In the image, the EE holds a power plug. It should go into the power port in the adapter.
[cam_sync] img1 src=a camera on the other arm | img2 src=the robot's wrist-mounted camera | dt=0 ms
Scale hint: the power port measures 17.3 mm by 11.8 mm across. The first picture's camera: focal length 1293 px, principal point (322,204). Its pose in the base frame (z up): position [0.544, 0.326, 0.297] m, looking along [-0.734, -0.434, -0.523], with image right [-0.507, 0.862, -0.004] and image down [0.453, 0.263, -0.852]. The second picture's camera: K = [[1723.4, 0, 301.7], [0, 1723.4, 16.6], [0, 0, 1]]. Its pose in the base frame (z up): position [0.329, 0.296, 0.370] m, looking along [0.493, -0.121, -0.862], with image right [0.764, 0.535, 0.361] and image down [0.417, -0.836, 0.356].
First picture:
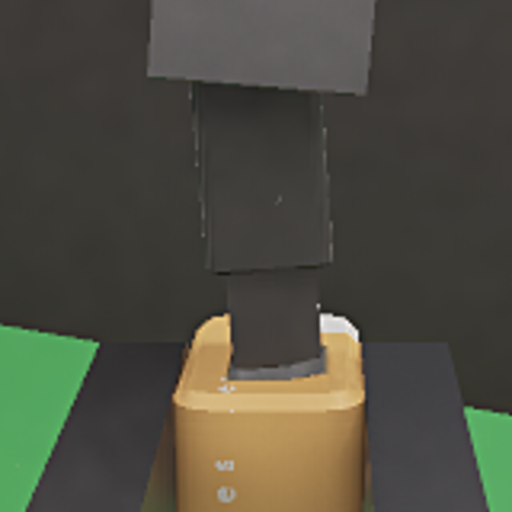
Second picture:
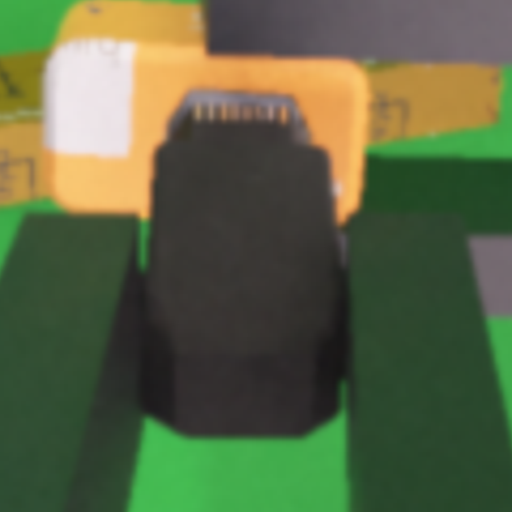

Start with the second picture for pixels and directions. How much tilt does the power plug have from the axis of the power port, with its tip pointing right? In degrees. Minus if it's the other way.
-3

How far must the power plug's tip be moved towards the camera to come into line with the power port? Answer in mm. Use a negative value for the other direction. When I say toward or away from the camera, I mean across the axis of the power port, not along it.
0.0

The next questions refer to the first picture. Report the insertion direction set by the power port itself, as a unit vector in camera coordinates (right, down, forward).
[0.00, 0.98, 0.17]

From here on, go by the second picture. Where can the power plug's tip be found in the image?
(239,144)

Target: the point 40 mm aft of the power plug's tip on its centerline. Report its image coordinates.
(243,339)

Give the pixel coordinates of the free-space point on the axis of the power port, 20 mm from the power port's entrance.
(230,213)

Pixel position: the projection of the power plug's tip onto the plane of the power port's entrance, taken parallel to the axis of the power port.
(239,138)

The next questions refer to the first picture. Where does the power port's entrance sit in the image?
(278,359)

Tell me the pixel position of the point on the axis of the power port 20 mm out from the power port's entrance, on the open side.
(277,208)

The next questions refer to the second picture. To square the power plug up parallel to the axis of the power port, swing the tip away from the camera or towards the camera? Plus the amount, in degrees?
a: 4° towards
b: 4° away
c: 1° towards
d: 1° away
b

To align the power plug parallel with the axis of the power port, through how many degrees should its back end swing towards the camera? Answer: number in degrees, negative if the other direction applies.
+4

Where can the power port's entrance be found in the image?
(238,138)

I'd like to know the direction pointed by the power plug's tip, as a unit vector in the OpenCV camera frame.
[-0.04, -0.42, 0.91]

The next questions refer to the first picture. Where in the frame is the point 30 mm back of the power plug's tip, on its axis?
(260,117)

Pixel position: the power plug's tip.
(278,345)

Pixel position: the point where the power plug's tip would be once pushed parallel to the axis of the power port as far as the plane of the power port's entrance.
(278,359)

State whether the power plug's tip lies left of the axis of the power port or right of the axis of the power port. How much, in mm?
0.0 mm
